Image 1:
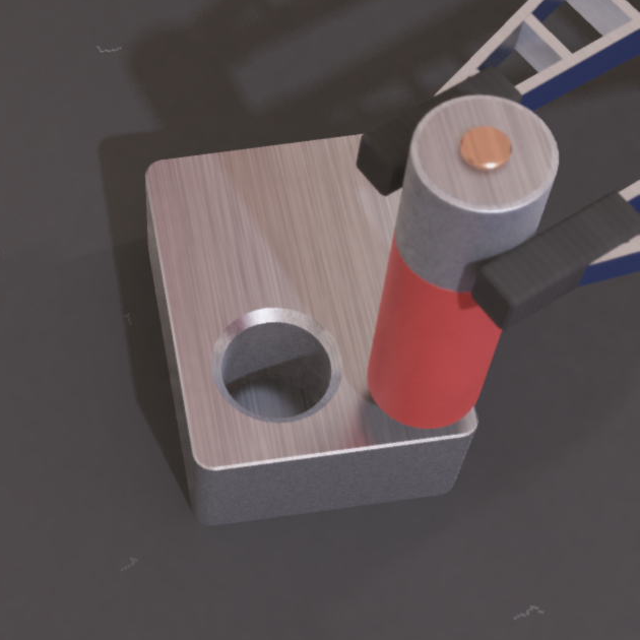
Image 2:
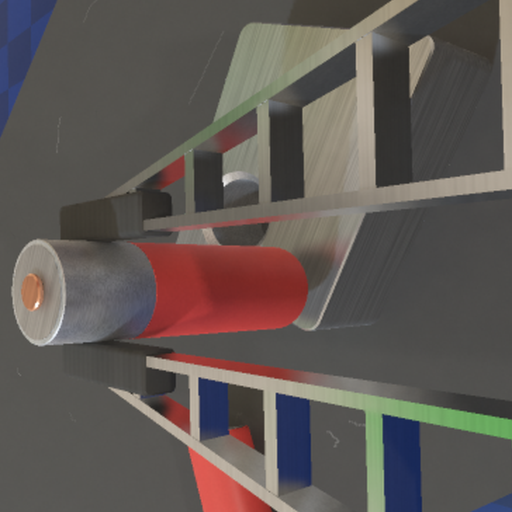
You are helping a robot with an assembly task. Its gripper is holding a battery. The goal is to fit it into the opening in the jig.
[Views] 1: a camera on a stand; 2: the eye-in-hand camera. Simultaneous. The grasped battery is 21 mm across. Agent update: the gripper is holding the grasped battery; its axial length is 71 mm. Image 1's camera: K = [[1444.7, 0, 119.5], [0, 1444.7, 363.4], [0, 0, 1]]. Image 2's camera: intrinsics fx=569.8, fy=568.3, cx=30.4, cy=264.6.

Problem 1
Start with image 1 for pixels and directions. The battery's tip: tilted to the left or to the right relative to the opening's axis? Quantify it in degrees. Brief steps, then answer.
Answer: Tip at (423, 378)
50 mm back along its center line: (463, 228)
If it were straight, that would be at (469, 227)
The difference has a component of 5.7 px to the left
At about 6.54 px/mm, that's 5.7 / 6.54 = 0.9 mm
Its back end leans asin(0.9 / 50) = 1° that way, so its tip points to the right
Final answer: 1° right
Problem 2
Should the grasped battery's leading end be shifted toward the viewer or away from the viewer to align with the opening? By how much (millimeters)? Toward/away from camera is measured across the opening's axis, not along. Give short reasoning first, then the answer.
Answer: Image 1: tip at (423, 378), opening at (276, 364)
Image 2: tip at (271, 287), opening at (234, 215)
Let g be the gap along the axis, d the offset away from image 1's camera, and s the offset to the right in image 1
s ≈ 27.6 mm
In image 1 it looks 0.4 mm out along the axis: 0.48 g + 0.87 d - 0.09 s = 0.4
In image 2 it looks -10.9 mm out along the axis: 0.65 g - 0.47 d - 0.6 s = -10.9
Solving: g = 7.9 mm, d = -1.1 mm
Final answer: 1.1 mm away
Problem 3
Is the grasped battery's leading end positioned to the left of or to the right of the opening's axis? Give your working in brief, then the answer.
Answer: Tip at (423, 378), opening at (276, 364)
Gap along the axis ≈ 8.0 mm
Pushed straight in, it lands at (417, 398)
Its miss has a component of 144.8 px to the right
Scale that way ≈ 5.24 px/mm
Offset = 144.8 / 5.24 = 27.6 mm
Final answer: right
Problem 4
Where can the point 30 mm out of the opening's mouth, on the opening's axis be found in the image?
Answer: (286, 282)
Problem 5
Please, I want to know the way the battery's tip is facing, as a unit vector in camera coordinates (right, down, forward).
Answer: [0.06, 0.48, 0.88]
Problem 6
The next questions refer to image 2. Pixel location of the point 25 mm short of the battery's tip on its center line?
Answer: (201, 289)
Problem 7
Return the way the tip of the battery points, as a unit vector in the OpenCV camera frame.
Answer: [0.87, 0.01, 0.49]
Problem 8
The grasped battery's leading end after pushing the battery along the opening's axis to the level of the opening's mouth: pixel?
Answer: (291, 287)
